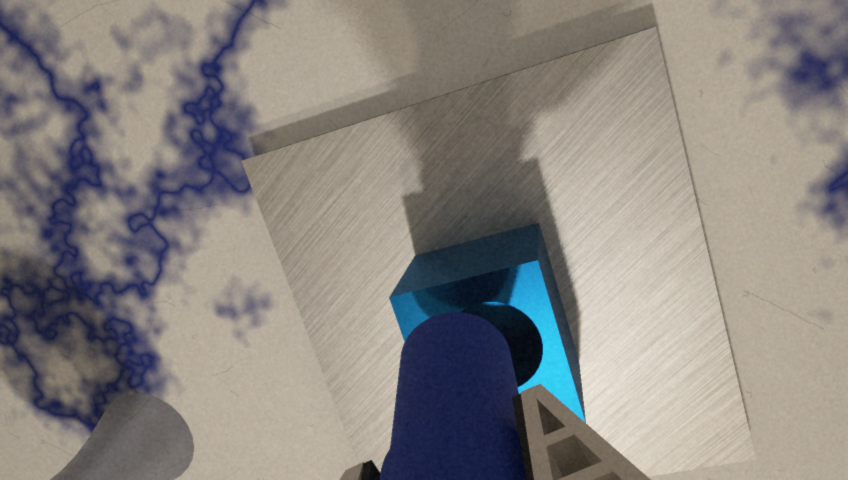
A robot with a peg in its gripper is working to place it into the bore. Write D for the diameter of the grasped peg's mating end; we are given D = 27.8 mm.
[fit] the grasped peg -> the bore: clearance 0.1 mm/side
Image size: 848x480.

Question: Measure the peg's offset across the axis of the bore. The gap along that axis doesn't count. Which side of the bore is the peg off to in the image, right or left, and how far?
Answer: Left, 9.2 mm

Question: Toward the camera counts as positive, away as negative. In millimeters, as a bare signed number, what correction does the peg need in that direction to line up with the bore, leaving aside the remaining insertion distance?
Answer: -5.1

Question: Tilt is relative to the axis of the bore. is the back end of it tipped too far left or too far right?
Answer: right
